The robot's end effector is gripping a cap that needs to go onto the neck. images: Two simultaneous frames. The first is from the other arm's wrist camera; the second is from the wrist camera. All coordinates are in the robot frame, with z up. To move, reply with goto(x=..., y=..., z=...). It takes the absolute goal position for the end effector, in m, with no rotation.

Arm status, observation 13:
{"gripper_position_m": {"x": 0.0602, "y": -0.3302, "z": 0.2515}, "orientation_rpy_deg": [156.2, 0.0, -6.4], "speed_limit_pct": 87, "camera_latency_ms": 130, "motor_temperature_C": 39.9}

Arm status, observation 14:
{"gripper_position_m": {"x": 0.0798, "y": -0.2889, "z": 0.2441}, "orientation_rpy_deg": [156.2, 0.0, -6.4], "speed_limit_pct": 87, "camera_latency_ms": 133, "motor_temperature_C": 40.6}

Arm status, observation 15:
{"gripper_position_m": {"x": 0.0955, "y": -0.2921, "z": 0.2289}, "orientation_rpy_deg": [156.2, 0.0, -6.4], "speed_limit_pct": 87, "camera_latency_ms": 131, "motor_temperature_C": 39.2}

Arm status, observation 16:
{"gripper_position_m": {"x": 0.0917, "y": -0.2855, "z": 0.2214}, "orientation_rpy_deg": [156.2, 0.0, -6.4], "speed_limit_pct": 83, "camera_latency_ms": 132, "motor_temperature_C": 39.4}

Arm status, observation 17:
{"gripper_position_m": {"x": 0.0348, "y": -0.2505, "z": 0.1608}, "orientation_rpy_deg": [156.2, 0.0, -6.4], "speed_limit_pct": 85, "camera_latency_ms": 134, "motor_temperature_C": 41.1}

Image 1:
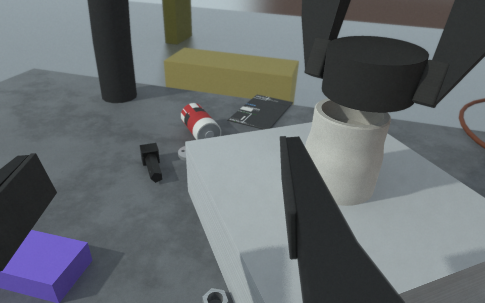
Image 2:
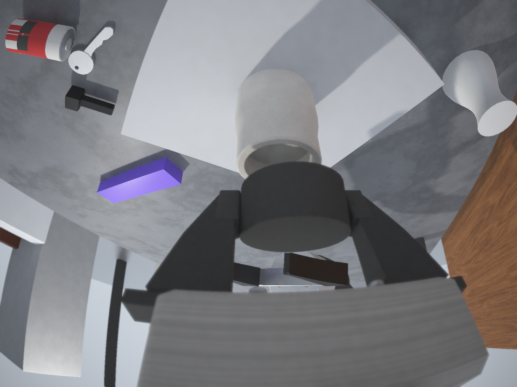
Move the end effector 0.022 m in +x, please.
goto(x=0.0568, y=-0.2505, z=0.1608)

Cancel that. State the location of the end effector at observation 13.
{"x": 0.0602, "y": -0.3302, "z": 0.2515}

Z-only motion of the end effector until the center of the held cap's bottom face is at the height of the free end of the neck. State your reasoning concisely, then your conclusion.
Now at {"x": 0.0348, "y": -0.2505, "z": 0.1608}
Move by {"x": 0.0000, "y": 0.0000, "z": -0.0130}
x: 0.0348 + 0.0000 = 0.0348
y: -0.2505 + 0.0000 = -0.2505
z: 0.1608 - 0.0130 = 0.1478
So: goto(x=0.0348, y=-0.2505, z=0.1478)
